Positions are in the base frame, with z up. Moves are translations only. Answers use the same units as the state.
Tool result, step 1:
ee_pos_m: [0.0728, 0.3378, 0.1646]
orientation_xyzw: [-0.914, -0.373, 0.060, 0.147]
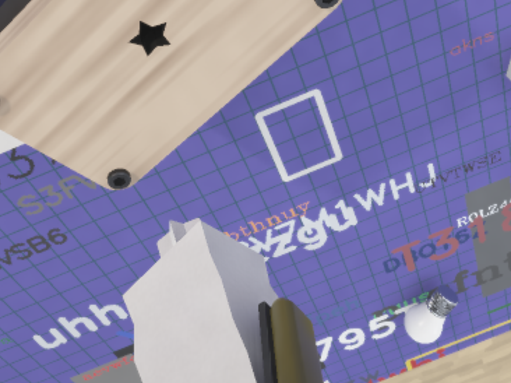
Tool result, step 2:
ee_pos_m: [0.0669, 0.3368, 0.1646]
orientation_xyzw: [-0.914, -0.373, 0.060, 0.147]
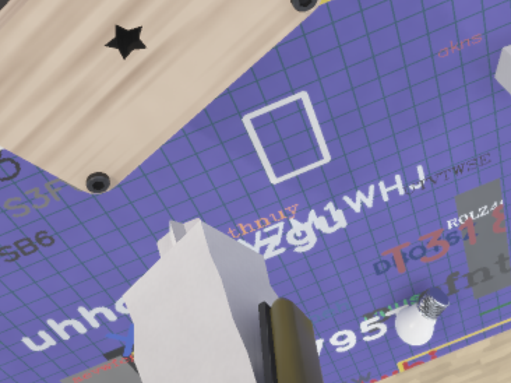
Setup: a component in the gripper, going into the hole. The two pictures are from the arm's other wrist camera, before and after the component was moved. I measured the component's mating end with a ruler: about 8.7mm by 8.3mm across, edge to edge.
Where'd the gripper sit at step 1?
[0.0728, 0.3378, 0.1646]

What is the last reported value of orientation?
[-0.914, -0.373, 0.060, 0.147]

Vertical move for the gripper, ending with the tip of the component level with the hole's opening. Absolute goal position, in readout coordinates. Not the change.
[0.0669, 0.3368, 0.1059]

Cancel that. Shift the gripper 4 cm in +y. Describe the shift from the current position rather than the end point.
[0.0000, 0.0400, 0.0000]
